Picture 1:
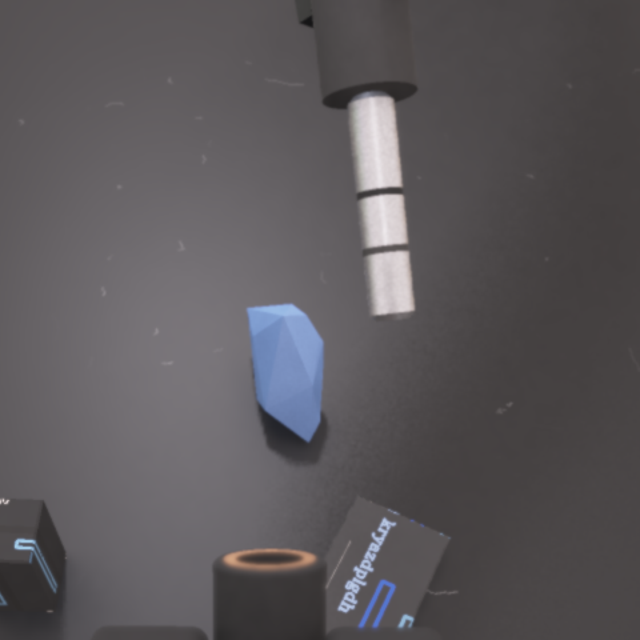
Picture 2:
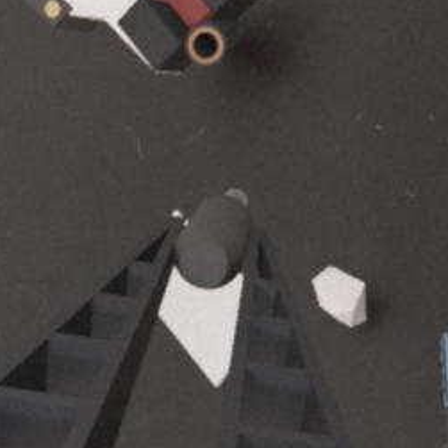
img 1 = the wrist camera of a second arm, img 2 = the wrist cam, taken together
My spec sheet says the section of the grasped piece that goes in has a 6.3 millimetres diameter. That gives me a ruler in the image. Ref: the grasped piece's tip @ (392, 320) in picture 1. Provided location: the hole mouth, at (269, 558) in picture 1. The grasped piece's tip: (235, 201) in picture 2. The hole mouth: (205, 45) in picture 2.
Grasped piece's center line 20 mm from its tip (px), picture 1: (377, 172)
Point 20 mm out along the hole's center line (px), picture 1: (269, 362)
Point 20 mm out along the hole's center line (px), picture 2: (193, 55)
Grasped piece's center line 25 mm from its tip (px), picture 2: (225, 220)
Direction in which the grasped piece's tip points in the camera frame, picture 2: [0.13, -0.27, 0.95]
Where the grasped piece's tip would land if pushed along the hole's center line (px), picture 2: (246, 172)
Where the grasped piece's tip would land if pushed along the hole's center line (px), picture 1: (391, 511)
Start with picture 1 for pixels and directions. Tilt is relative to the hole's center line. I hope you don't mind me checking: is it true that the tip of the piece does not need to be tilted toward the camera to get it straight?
No
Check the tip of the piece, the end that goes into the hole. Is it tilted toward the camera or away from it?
Away from it
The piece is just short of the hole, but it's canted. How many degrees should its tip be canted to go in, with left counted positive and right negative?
+7°
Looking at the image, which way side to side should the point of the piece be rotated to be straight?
Left
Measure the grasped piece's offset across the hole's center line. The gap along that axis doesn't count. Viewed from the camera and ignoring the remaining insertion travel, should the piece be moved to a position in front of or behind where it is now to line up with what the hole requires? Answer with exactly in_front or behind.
in_front
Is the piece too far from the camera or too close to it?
Too far from the camera, by 33.5 mm.
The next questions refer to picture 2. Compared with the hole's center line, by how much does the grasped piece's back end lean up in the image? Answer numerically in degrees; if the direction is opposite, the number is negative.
8
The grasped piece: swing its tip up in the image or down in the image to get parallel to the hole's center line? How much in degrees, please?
Up, 8 degrees
